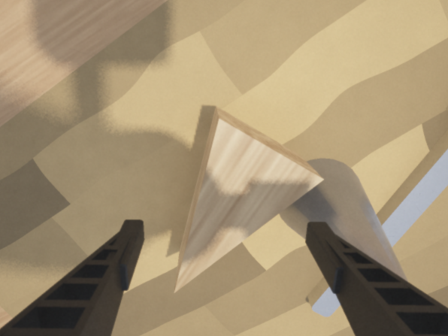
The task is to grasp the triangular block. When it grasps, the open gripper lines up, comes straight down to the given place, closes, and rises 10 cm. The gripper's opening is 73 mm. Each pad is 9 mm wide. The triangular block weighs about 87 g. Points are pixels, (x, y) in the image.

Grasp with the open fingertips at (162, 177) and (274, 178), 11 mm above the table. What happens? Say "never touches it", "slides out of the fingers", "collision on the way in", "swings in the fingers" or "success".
collision on the way in
